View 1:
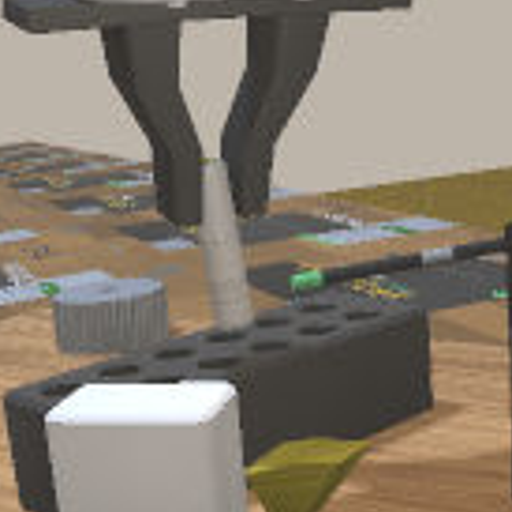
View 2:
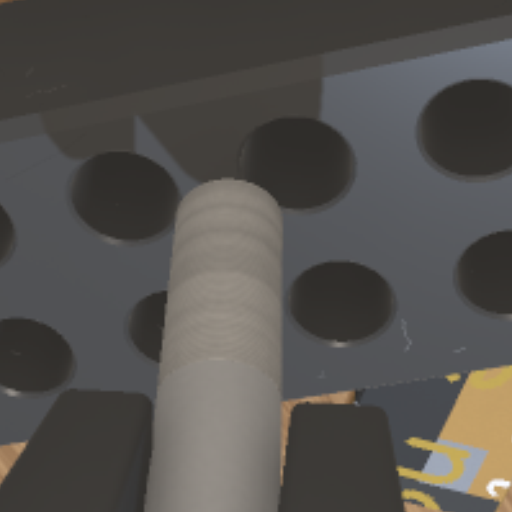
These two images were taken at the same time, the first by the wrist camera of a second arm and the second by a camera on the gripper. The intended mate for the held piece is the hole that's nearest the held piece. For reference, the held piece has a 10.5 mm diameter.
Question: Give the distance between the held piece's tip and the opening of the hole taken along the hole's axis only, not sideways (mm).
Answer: 9.1
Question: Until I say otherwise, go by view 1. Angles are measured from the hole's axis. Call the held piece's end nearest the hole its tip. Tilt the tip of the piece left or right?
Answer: Left
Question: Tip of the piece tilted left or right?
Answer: Right
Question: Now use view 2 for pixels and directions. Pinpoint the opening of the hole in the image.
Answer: (296, 166)
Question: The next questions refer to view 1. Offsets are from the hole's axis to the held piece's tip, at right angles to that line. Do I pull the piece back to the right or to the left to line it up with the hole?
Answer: left
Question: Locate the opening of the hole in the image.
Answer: (218, 362)
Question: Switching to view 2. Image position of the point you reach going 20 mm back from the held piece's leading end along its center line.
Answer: (220, 369)
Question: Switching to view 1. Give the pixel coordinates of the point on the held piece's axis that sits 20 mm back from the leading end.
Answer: (221, 252)
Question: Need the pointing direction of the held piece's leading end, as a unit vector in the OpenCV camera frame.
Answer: [0.18, 0.96, 0.21]
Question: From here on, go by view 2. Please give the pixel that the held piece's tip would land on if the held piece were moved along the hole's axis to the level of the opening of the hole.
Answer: (238, 166)
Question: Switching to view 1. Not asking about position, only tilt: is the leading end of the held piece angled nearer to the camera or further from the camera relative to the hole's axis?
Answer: nearer
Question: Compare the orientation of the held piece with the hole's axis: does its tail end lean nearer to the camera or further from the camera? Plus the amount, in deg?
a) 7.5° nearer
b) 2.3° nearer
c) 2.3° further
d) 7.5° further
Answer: c
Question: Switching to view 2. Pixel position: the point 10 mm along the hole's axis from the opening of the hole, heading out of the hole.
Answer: (290, 223)
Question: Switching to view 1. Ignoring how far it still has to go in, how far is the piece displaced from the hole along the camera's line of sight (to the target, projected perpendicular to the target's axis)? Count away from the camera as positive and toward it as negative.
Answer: +2.7 mm
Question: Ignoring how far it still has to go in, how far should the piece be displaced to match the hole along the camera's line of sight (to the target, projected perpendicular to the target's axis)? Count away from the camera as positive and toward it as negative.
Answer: -2.7 mm
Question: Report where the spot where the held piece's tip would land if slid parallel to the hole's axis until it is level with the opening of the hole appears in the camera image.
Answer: (238, 357)
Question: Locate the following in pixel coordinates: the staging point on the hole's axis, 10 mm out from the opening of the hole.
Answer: (215, 326)
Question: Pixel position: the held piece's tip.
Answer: (235, 325)
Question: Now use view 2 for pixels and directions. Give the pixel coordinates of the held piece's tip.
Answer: (229, 218)
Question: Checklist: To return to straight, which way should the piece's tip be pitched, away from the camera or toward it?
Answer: The tip should be pitched 3.6° away from the camera.
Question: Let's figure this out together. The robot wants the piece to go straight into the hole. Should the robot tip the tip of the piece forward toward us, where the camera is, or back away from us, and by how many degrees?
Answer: Back away from us, 3.6 degrees.
